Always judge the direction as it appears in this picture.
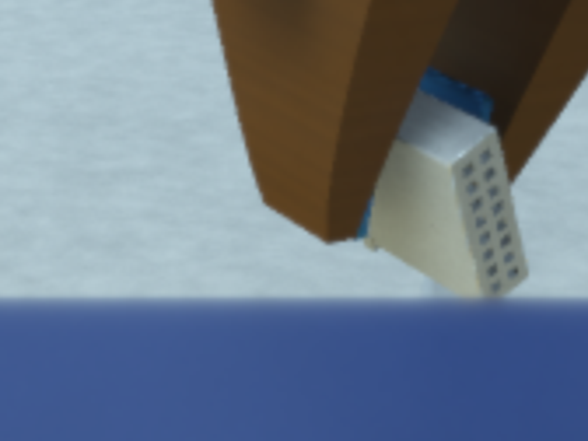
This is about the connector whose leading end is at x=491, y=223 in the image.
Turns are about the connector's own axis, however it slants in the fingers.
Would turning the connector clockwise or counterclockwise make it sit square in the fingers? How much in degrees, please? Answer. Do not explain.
clockwise, 28 degrees
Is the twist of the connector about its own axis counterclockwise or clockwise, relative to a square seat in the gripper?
counterclockwise
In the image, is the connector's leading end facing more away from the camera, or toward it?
toward
